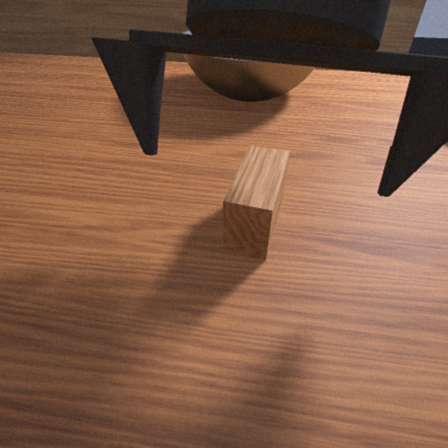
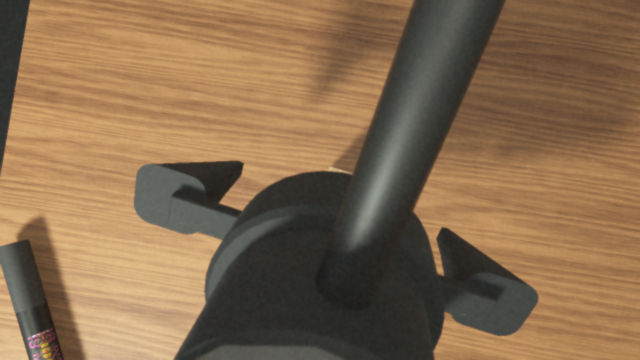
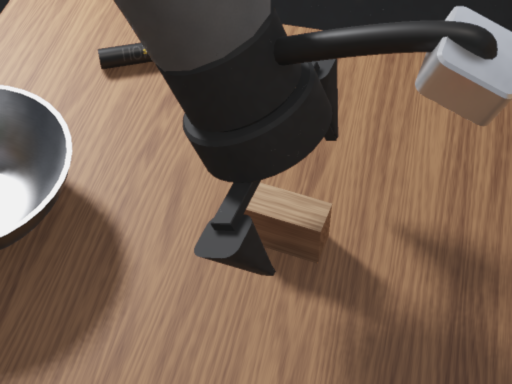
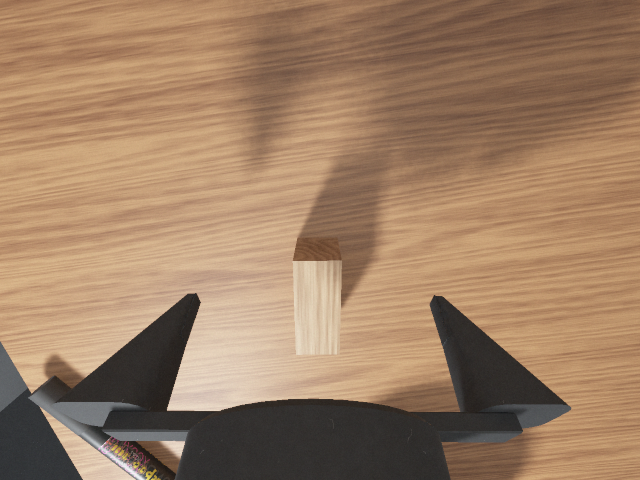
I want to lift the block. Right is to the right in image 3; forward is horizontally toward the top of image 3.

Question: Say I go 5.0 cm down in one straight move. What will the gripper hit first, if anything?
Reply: The table
